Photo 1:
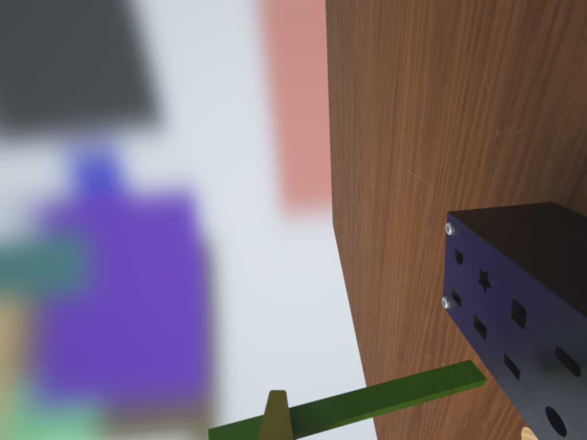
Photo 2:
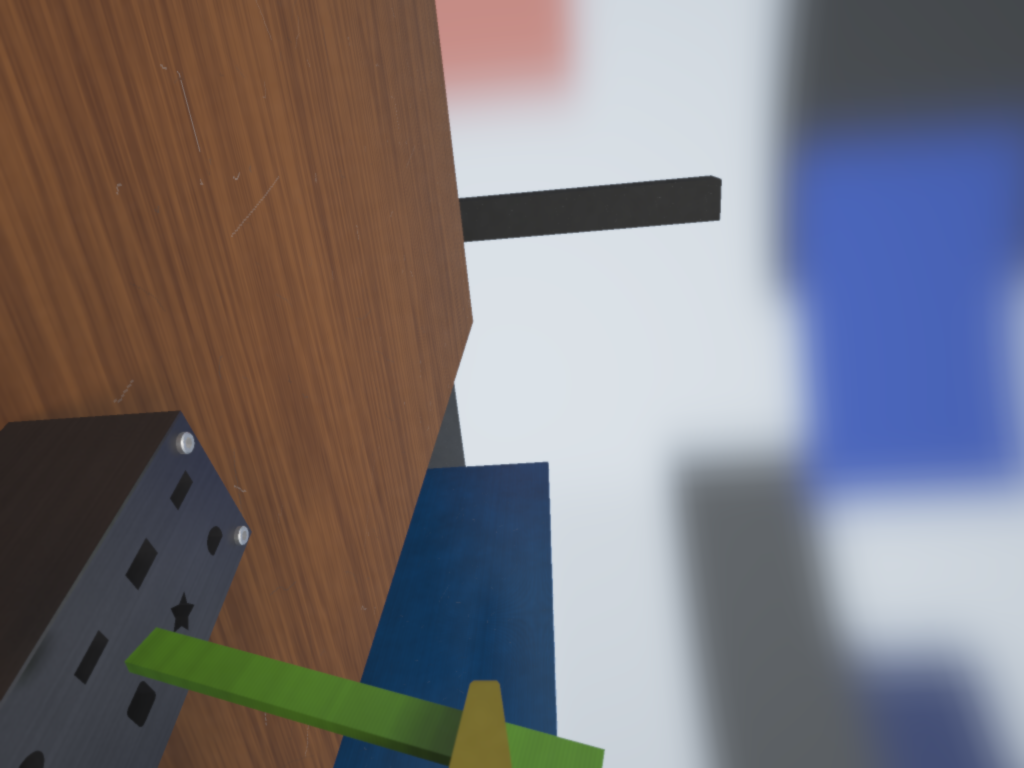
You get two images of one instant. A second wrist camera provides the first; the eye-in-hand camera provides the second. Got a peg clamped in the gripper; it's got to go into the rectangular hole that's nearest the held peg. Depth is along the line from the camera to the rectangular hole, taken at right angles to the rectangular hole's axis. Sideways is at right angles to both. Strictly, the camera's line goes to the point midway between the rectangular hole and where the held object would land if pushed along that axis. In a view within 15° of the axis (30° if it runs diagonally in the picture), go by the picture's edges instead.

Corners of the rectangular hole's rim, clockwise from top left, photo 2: (98, 629), (108, 640), (85, 685), (73, 674)

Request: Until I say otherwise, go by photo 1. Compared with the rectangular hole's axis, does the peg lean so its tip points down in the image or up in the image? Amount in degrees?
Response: Up, 8°
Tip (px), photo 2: (143, 649)

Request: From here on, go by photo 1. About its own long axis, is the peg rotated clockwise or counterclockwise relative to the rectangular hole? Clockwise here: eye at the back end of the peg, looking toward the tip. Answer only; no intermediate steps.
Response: Clockwise
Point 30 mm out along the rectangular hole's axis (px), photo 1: (415, 374)

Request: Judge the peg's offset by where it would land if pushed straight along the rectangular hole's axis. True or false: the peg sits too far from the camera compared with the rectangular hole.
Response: True

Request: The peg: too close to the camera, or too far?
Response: Too far

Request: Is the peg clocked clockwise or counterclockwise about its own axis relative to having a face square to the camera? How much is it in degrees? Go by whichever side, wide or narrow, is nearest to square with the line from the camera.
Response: Counterclockwise, 30°
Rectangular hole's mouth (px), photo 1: (511, 366)

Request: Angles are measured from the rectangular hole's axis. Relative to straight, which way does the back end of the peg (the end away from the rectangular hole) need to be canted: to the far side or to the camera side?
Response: Far side
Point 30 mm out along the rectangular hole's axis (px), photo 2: (249, 650)
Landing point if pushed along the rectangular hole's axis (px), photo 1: (510, 369)
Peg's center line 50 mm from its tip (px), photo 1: (329, 412)
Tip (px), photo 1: (477, 371)
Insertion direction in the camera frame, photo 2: [-1.00, 0.07, 0.07]

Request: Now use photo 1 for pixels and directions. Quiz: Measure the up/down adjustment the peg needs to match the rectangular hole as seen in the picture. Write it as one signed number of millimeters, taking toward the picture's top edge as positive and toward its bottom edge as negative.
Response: +1 mm

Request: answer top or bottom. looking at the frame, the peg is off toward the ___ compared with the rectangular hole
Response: bottom
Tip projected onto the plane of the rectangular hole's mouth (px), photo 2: (89, 651)
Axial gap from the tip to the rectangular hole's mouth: 10 mm
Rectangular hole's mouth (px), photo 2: (92, 656)
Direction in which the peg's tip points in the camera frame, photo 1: [0.96, -0.13, 0.24]
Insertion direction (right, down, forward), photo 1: [1.00, -0.10, -0.02]

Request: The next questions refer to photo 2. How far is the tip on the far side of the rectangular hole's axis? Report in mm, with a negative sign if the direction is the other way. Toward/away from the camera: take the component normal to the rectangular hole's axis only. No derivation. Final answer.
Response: -1

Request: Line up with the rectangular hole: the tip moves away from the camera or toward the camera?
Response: Away

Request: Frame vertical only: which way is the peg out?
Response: Toward the top

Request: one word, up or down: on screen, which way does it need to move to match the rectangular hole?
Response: down
